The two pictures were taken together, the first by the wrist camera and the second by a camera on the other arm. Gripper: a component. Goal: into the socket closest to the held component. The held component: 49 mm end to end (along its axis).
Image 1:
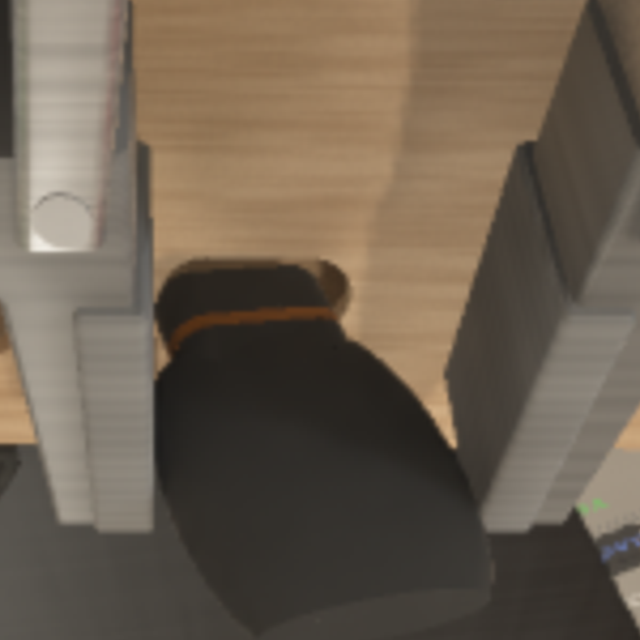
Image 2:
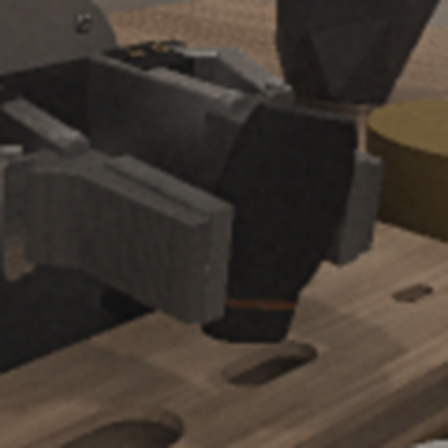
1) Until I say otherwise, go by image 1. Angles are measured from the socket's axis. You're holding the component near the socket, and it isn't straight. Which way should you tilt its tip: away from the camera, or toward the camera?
away

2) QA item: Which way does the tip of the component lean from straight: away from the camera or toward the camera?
The tip leans 8° toward the camera.

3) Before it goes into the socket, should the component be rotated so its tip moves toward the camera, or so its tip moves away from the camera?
It should be rotated so its tip moves away from the camera.

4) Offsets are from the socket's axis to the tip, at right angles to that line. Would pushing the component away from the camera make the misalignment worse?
No

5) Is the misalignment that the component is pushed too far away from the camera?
No

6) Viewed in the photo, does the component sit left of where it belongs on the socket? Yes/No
Yes

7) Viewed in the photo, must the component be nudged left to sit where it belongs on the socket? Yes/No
No

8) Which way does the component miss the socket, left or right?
left

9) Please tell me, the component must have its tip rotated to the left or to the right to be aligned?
To the right.

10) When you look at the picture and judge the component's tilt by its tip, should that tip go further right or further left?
The tip should go further right.

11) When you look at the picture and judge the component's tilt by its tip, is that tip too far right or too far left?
The tip is too far left.

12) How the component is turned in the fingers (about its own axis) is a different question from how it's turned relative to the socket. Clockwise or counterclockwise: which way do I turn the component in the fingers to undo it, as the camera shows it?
counterclockwise

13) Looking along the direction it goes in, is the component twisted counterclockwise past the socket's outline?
No.

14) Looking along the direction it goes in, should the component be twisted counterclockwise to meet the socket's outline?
Yes.
